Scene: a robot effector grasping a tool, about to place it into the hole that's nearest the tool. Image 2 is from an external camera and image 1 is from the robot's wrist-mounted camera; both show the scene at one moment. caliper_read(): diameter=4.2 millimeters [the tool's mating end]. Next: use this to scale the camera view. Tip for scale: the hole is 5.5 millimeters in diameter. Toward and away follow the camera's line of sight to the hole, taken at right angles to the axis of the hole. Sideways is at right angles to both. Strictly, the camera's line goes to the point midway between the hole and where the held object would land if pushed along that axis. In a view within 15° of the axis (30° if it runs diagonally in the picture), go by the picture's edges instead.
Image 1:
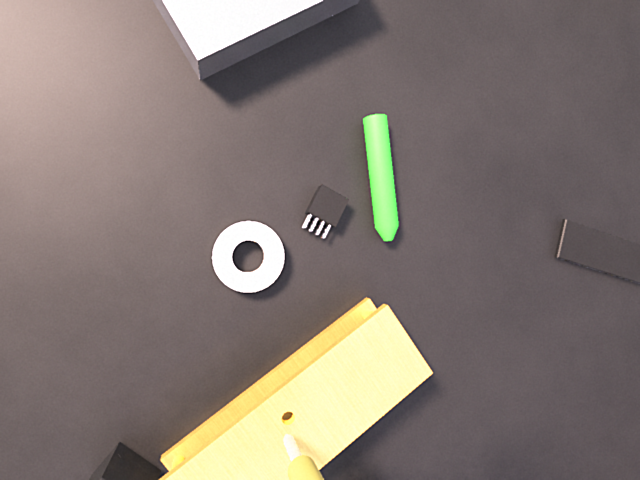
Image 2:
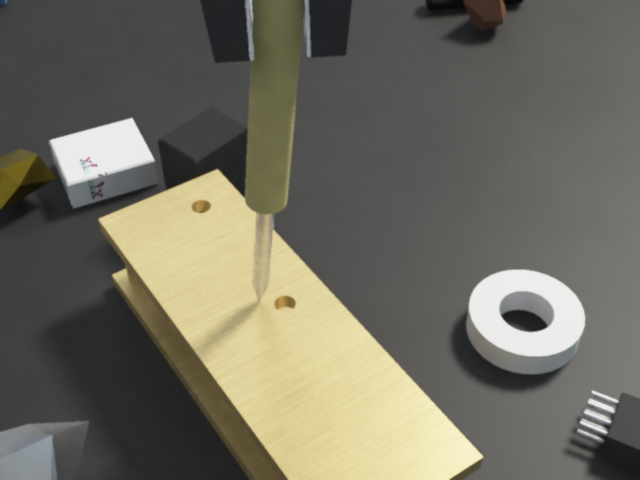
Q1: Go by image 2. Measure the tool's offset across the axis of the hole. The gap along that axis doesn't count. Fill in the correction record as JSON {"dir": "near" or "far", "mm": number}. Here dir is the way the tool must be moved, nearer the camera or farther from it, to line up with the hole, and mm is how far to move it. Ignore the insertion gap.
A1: {"dir": "near", "mm": 1.5}
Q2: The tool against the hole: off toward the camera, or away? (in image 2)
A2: away
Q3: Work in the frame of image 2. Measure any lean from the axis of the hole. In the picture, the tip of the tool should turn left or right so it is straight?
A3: right
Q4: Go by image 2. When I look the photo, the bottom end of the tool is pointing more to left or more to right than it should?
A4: left
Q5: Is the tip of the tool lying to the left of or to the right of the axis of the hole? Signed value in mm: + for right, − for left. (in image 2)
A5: -6.4
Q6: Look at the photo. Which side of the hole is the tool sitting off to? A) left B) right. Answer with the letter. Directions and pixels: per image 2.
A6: A
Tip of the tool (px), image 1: (286,434)
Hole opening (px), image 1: (288,418)
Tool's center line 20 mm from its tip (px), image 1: (294,453)
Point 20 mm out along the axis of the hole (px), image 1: (297,440)
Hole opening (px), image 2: (285,303)
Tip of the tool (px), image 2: (259,300)
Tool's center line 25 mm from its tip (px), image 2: (264,229)
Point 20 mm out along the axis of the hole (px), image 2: (282,247)
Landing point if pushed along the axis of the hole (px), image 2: (259,300)
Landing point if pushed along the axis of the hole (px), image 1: (286,434)
